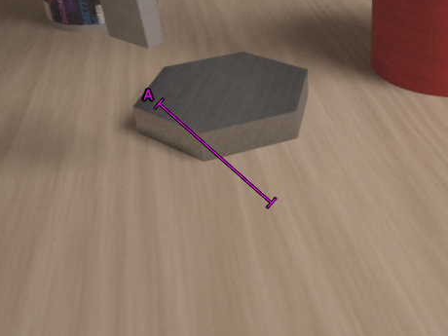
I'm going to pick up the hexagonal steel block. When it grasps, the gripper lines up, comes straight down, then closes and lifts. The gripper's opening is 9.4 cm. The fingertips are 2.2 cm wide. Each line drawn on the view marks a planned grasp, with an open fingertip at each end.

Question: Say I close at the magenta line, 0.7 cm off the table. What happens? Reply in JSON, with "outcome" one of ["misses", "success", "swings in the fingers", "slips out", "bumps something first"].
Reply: {"outcome": "bumps something first"}
